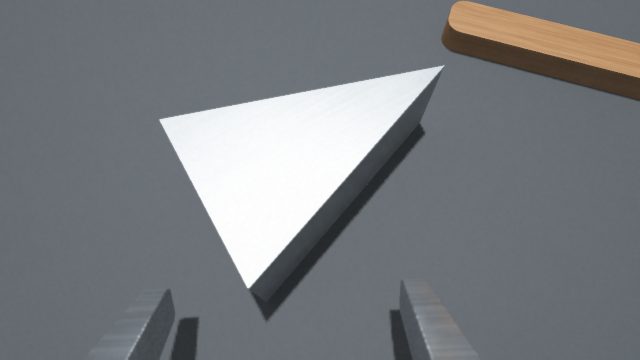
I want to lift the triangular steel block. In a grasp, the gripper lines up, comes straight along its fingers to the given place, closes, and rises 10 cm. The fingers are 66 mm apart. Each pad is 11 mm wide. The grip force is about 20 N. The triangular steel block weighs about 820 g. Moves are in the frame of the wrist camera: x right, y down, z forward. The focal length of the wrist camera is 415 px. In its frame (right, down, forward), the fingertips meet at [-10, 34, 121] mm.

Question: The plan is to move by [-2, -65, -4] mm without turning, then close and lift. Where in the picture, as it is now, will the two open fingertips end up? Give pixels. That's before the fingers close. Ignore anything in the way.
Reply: [160, 75] and [396, 67]

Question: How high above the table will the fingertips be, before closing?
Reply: 57 mm

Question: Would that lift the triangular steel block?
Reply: No
